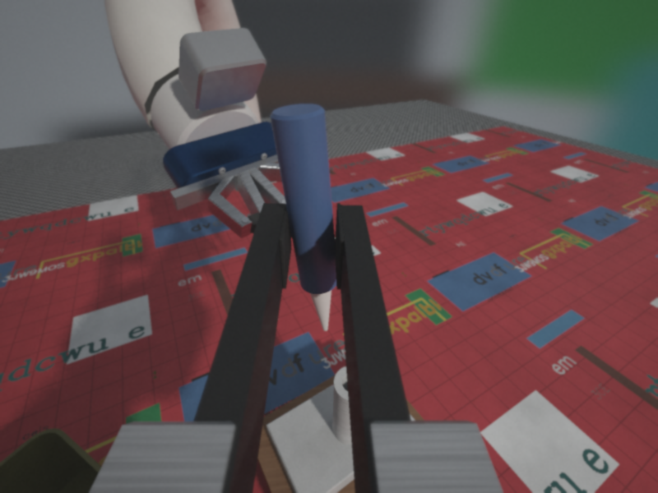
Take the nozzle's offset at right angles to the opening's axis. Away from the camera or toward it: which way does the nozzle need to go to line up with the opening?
toward
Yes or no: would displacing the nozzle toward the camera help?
Yes
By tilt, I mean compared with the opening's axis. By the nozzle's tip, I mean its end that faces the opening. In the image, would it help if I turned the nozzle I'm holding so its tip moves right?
No
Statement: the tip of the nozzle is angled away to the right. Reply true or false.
true
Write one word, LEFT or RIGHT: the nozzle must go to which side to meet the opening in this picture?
RIGHT
